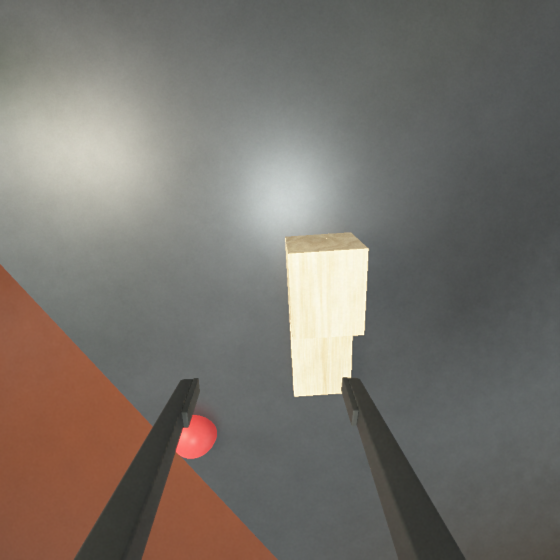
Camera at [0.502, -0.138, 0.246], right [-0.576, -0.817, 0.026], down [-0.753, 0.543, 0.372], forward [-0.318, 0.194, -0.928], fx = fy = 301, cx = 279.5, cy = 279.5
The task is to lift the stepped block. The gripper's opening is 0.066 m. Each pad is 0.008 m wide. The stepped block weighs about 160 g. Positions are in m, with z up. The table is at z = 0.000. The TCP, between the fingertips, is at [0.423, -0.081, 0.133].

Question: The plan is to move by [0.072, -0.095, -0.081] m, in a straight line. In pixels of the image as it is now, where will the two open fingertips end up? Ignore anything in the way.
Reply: [274, 126] and [388, 128]

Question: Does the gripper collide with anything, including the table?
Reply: No.

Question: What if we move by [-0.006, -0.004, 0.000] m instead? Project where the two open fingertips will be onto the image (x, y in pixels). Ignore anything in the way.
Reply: [214, 388] and [355, 387]

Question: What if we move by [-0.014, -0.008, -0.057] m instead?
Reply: [241, 331] and [343, 330]

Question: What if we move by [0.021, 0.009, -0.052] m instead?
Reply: [183, 309] and [292, 309]

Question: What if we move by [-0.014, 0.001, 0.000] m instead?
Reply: [218, 404] and [354, 403]

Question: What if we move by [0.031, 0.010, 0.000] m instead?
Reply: [134, 349] and [285, 348]

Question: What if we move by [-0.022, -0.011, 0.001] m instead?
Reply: [246, 404] and [384, 403]

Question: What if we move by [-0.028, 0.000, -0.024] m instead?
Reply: [241, 386] and [356, 385]
